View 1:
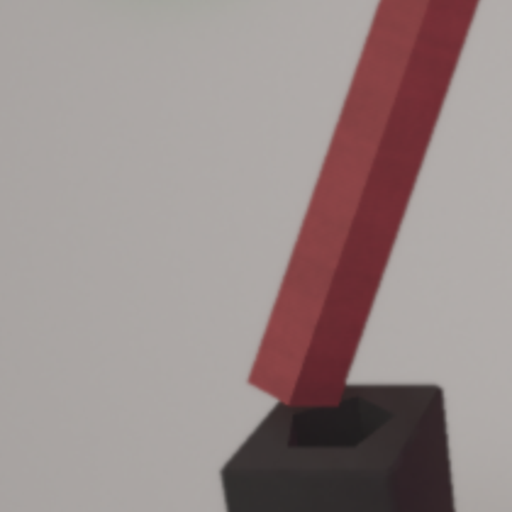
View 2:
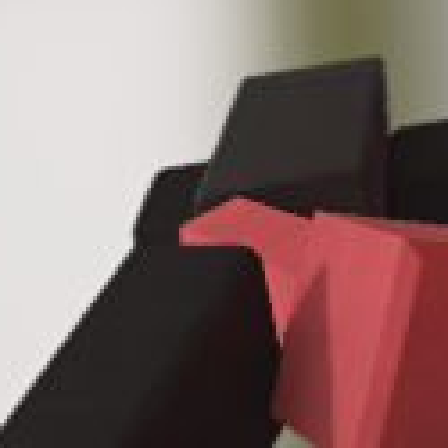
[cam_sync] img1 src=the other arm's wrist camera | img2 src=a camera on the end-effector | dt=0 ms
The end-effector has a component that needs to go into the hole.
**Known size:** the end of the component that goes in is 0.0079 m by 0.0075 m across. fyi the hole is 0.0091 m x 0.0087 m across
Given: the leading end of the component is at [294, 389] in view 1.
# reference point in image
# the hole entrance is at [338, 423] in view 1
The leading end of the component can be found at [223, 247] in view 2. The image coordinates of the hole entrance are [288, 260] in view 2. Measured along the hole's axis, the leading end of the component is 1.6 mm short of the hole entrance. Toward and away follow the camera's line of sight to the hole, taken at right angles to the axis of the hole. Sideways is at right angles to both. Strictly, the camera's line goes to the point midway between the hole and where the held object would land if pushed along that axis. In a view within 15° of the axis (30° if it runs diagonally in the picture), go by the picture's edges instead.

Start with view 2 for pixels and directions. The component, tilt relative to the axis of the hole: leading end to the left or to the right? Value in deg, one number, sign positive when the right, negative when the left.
-14
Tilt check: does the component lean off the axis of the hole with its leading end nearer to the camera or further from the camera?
further
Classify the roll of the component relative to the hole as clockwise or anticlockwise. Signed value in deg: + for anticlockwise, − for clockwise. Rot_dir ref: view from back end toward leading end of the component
-22
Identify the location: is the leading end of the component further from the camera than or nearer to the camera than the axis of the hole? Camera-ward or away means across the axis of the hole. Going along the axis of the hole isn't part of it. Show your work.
View 2: leading end at [223, 247], hole at [288, 260]
View 1: leading end at [294, 389], hole at [338, 423]
Let g be the gap along the axis, d the offset away from view 2's camera, and s the offset to the right in view 2
s ≈ -5.6 mm
In view 2 it looks -0.6 mm out along the axis: 0.42 g + 0.91 d + 0.03 s = -0.6
In view 1 it looks 3.7 mm out along the axis: 0.88 g - 0.34 d - 0.33 s = 3.7
Solving: g = 1.6 mm, d = -1.2 mm
=> nearer
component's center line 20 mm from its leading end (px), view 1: [368, 178]
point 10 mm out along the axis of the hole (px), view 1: [324, 318]
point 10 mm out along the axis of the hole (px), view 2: [275, 314]
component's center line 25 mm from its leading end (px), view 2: [293, 278]
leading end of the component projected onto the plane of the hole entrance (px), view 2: [226, 239]
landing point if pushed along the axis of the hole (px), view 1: [297, 405]
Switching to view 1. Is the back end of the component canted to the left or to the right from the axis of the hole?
right
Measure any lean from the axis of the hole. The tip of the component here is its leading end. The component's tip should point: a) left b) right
b
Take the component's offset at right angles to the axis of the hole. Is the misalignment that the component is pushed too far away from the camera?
Yes
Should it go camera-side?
Yes.
